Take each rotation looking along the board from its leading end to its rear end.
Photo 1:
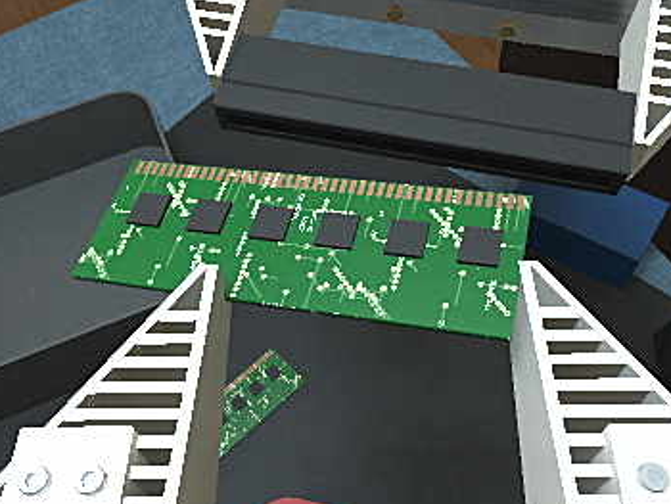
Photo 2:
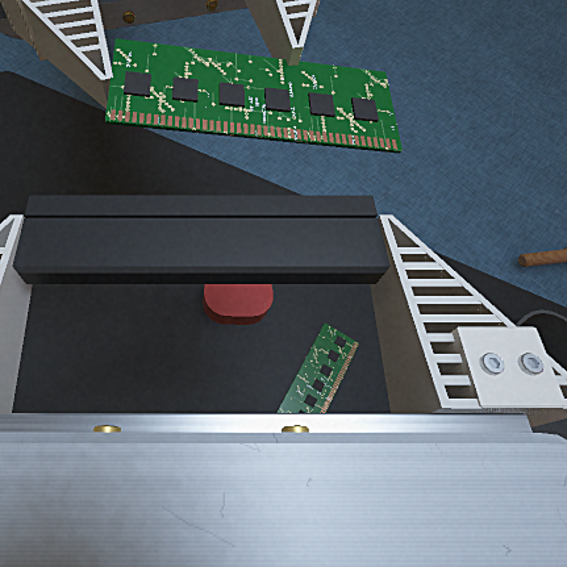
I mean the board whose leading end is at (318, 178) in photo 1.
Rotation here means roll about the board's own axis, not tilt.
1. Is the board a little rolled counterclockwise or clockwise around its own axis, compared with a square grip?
clockwise
